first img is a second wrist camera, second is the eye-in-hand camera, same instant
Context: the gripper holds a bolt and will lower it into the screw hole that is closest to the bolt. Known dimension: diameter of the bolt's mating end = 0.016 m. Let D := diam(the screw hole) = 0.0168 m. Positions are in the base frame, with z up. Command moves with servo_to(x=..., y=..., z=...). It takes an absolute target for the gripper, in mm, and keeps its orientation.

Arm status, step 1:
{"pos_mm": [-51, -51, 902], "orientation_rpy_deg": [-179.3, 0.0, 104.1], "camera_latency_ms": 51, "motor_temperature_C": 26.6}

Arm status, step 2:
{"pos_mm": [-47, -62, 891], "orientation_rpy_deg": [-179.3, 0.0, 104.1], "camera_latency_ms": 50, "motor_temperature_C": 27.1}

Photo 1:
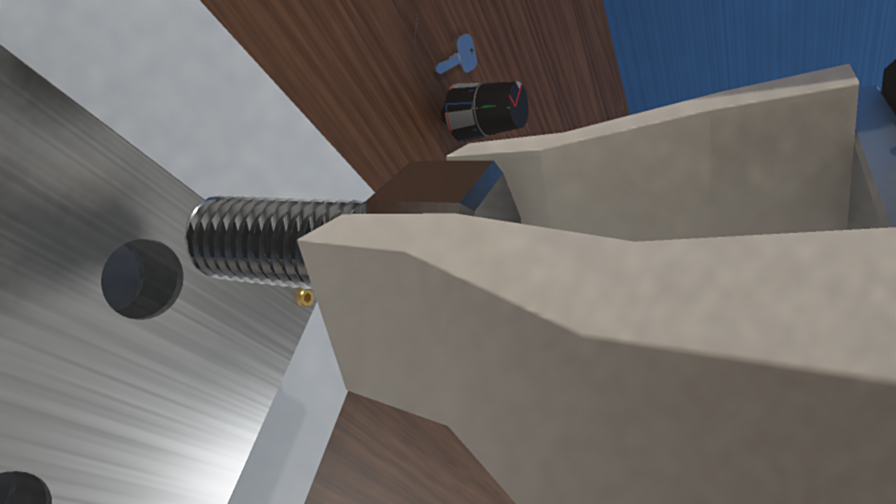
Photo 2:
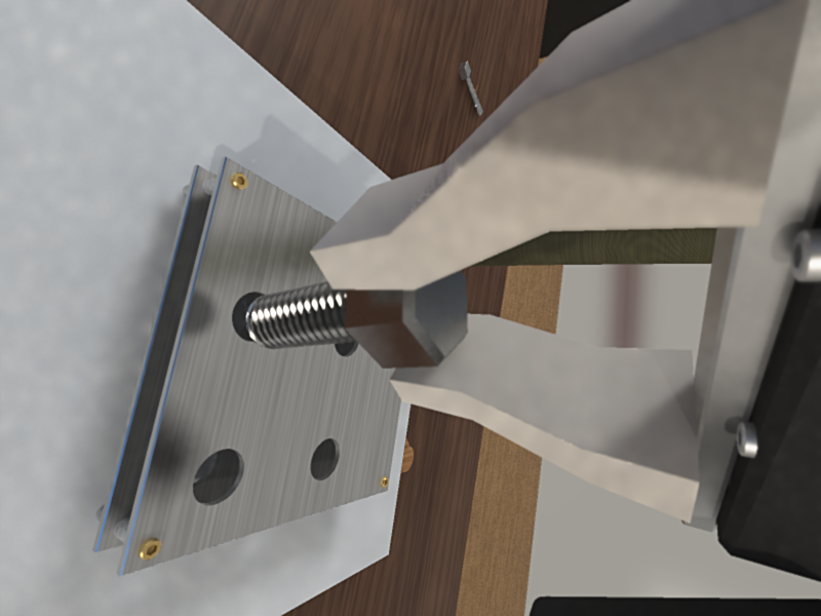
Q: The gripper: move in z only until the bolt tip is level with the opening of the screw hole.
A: servo_to(x=-47, y=-62, z=871)
